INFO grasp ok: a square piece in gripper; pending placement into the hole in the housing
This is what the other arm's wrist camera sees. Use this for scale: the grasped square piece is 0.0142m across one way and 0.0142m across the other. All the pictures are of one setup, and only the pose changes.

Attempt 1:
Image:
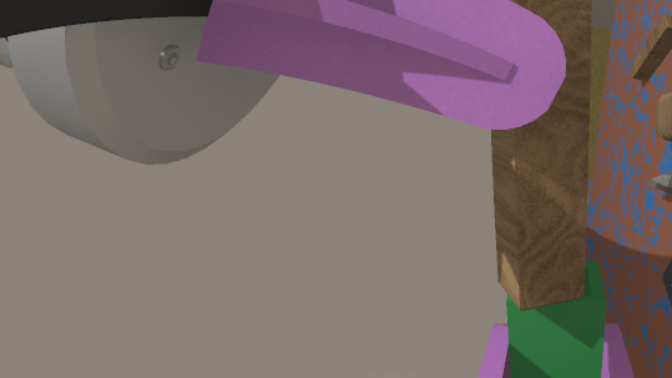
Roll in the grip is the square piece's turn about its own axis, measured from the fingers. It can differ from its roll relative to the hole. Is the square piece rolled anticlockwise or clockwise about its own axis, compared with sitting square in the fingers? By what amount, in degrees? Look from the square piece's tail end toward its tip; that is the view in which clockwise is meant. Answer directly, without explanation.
Anticlockwise, 24.0 degrees
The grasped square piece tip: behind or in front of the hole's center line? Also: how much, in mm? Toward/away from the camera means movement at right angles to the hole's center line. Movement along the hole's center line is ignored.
In front, 12 mm

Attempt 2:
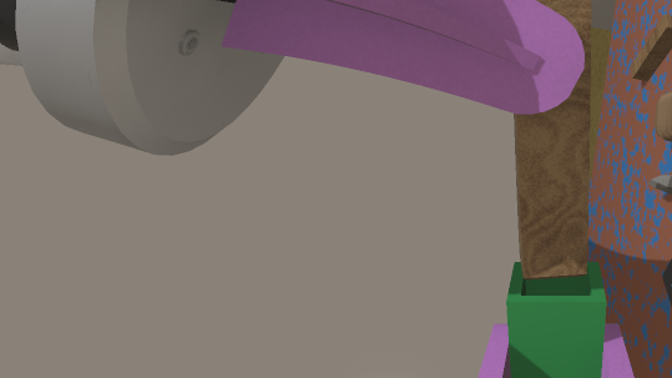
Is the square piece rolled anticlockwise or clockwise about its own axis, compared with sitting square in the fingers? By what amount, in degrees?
0.0 degrees
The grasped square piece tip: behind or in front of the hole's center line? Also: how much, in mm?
In front, 2 mm

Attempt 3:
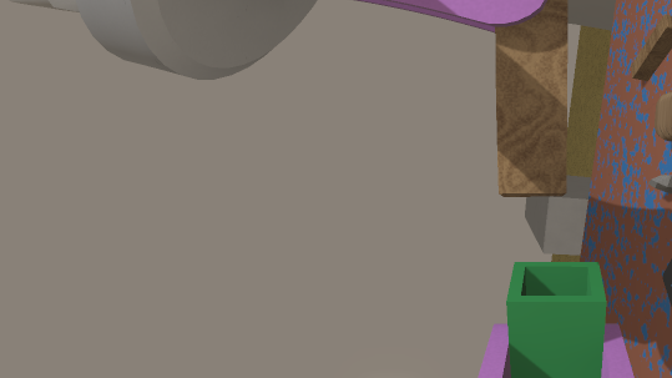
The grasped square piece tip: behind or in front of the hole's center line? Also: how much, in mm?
Behind, 1 mm

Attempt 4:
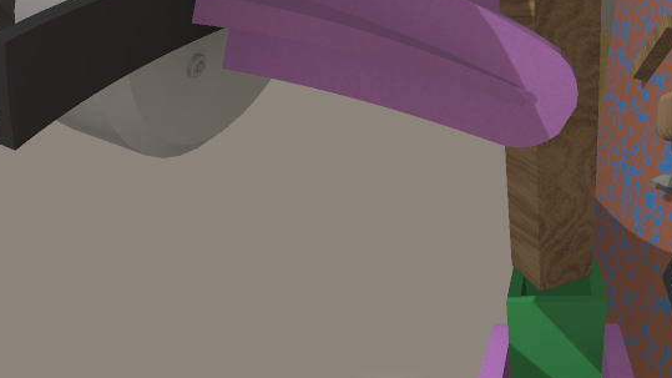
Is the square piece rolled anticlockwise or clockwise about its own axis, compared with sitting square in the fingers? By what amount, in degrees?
Anticlockwise, 31.8 degrees
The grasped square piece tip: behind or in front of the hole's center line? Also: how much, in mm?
Behind, 1 mm

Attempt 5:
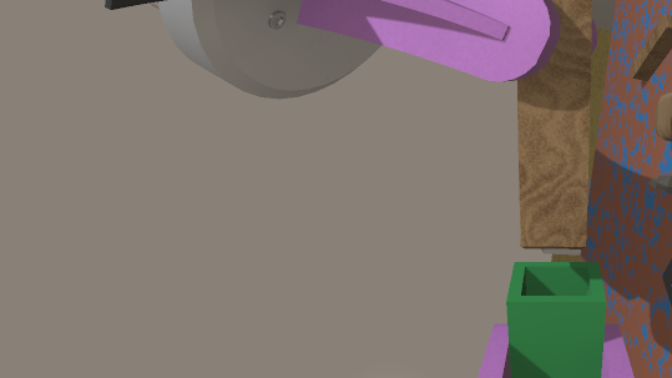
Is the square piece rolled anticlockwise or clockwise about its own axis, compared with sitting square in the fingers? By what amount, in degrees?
Anticlockwise, 22.3 degrees
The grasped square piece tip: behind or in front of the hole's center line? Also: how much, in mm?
0 mm

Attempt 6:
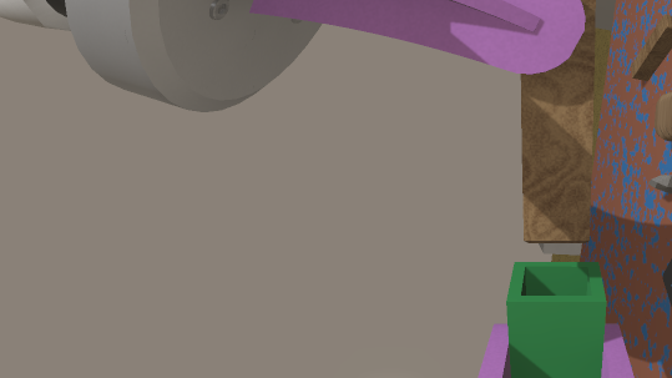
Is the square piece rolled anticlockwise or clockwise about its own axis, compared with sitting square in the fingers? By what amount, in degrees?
0.0 degrees
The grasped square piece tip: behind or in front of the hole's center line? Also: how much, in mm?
0 mm

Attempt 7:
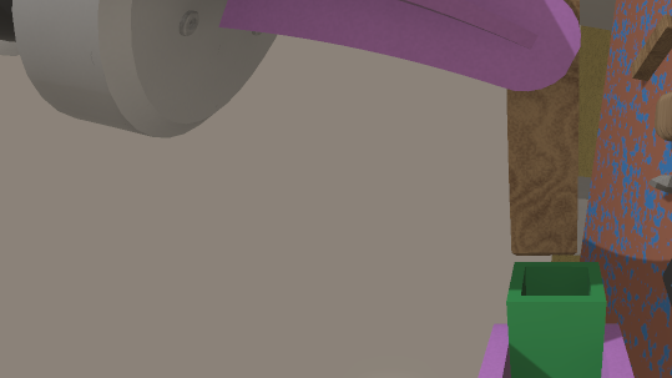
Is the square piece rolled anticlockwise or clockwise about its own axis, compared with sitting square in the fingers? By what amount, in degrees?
Clockwise, 10.4 degrees
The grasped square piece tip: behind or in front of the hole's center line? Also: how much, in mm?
In front, 1 mm

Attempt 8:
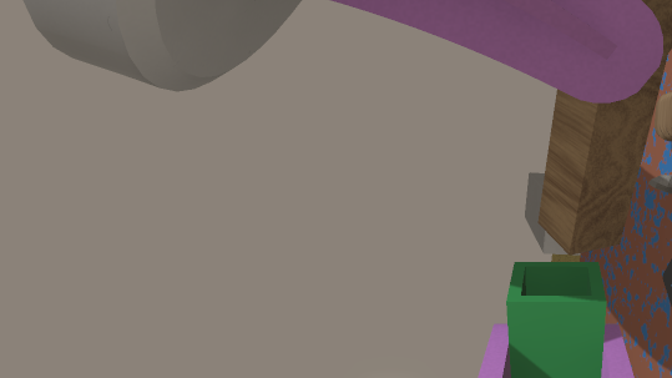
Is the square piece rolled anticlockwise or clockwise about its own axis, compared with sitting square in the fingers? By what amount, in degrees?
Anticlockwise, 25.3 degrees
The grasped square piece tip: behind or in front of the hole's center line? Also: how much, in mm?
Behind, 2 mm
